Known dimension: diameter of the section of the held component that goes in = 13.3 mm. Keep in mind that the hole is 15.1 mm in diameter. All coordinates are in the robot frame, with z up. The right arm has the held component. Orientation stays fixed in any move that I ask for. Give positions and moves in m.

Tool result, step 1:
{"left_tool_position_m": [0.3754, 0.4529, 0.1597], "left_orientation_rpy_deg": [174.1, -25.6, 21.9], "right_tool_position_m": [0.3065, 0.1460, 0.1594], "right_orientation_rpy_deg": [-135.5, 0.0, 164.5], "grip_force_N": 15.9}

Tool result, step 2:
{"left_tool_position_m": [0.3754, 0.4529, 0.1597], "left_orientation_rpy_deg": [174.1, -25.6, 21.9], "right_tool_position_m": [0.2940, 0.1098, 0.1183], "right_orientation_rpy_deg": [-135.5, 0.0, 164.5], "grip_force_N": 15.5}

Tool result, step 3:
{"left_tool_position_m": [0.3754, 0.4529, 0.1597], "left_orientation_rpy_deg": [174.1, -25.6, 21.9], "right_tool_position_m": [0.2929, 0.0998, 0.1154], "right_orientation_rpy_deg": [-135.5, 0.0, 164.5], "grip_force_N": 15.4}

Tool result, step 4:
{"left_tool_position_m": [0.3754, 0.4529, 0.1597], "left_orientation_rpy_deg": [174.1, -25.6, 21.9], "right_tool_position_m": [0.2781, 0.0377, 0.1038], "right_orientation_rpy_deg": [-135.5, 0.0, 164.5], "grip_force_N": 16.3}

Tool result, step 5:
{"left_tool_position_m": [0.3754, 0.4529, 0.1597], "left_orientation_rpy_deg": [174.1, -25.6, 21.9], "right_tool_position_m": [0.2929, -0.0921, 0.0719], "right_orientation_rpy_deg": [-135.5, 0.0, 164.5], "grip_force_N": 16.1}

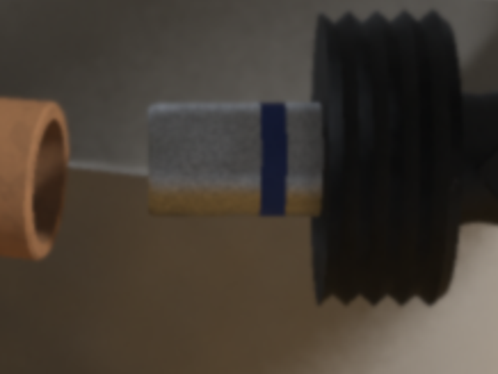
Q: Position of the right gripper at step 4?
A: [0.2781, 0.0377, 0.1038]
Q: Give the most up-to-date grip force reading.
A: 16.1 N
